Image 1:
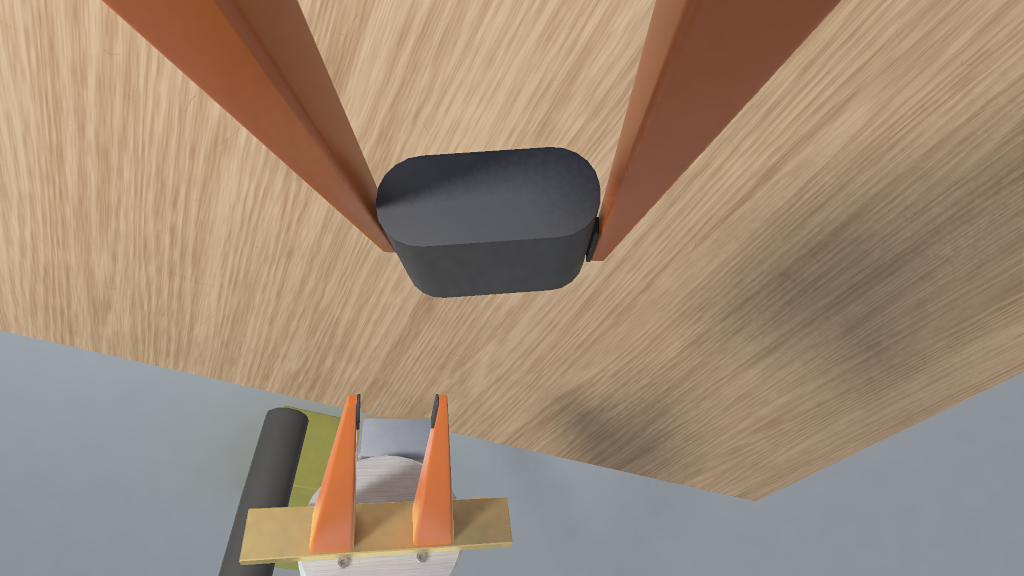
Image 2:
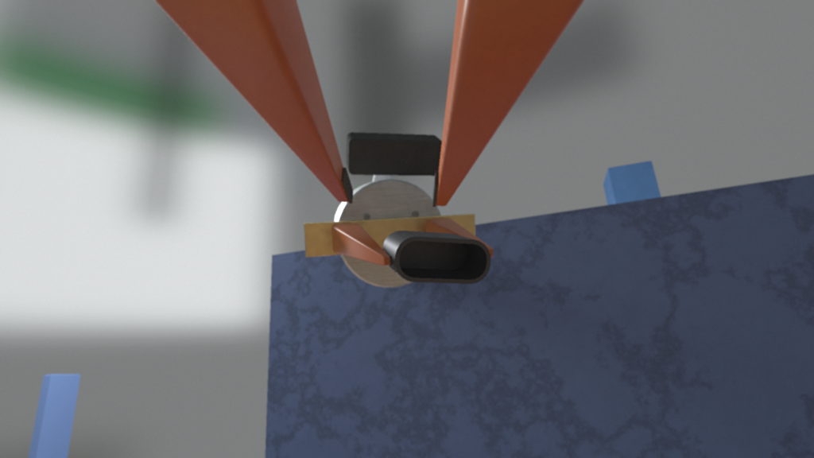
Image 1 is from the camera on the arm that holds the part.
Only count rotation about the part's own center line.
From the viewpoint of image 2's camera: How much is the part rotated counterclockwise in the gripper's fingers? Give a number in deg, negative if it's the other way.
-7

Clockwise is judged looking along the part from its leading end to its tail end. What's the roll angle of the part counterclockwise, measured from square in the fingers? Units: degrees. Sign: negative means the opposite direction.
-7
